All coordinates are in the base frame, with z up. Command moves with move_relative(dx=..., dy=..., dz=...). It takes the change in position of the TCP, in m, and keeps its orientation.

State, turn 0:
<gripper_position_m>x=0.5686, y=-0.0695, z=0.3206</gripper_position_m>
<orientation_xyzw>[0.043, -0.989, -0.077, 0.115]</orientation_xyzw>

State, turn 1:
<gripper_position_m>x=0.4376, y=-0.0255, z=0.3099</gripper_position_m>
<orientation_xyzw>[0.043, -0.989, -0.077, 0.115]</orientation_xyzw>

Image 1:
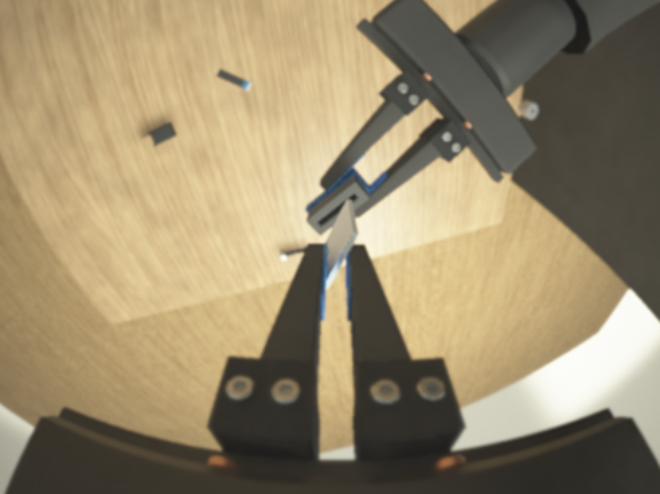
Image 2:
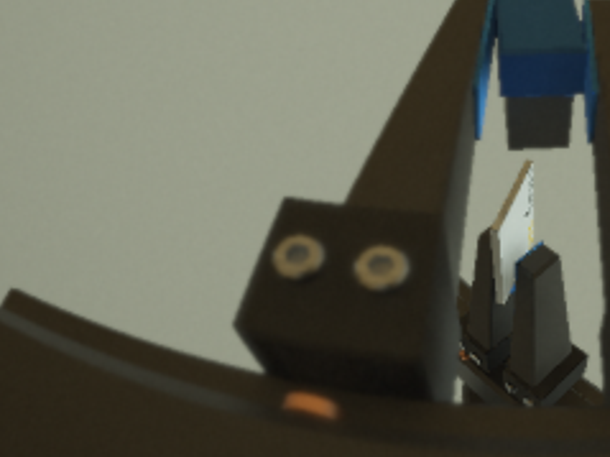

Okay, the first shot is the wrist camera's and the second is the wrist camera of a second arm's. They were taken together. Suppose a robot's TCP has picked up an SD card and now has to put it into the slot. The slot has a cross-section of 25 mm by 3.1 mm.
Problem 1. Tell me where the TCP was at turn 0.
x=0.5686, y=-0.0695, z=0.3206
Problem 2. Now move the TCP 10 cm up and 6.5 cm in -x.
move_relative(dx=-0.0650, dy=0.0000, dz=0.1000)
